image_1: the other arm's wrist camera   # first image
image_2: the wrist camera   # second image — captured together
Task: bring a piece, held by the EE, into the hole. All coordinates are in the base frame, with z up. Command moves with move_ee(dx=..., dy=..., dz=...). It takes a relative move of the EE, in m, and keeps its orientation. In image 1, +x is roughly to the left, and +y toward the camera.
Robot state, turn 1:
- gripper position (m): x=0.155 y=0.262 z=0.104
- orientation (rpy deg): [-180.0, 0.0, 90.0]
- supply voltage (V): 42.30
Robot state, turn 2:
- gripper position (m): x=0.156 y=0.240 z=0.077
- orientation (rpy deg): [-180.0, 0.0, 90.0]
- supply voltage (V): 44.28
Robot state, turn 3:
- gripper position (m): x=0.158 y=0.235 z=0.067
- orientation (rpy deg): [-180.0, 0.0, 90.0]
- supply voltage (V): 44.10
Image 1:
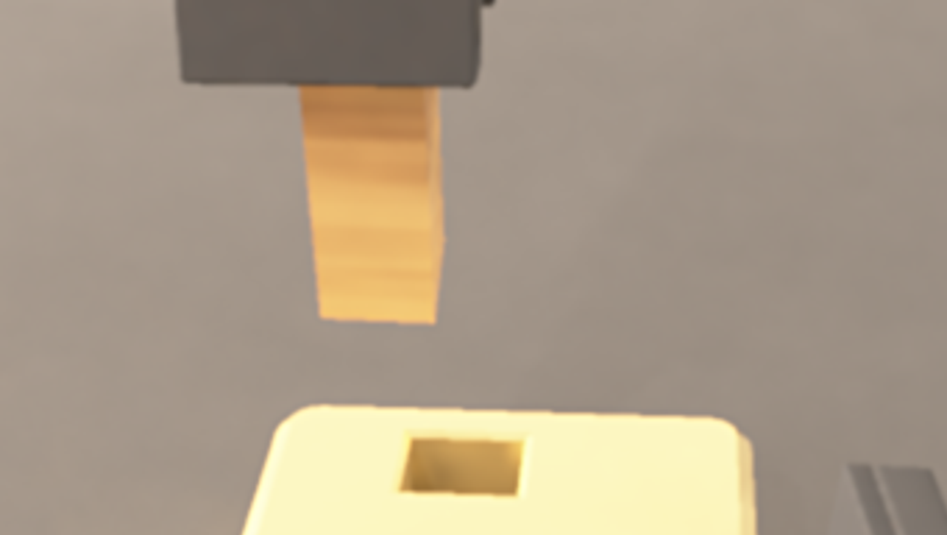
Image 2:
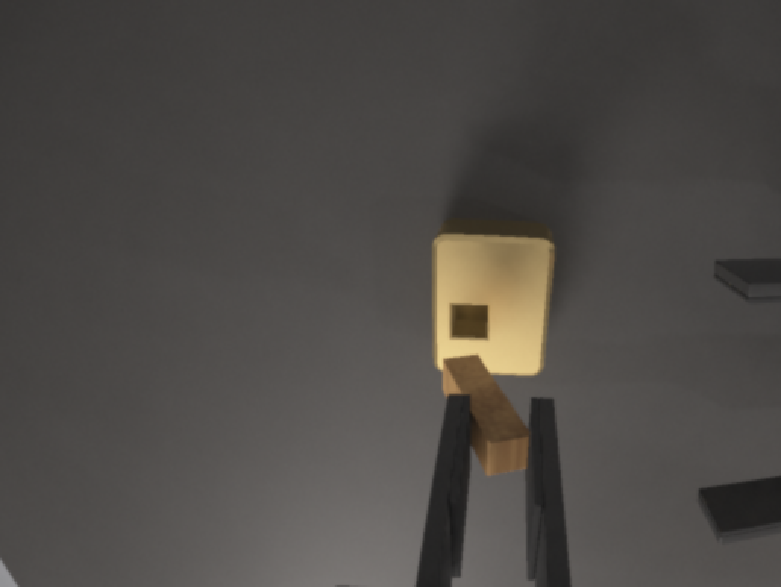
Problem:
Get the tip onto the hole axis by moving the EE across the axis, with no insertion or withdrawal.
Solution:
move_ee(dx=-0.008, dy=0.001, dz=0.000)

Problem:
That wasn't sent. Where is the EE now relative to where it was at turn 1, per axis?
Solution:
x=0.003 y=-0.027 z=-0.037

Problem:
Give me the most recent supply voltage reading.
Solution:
44.10 V

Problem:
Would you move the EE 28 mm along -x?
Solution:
move_ee(dx=-0.028, dy=0.000, dz=0.000)
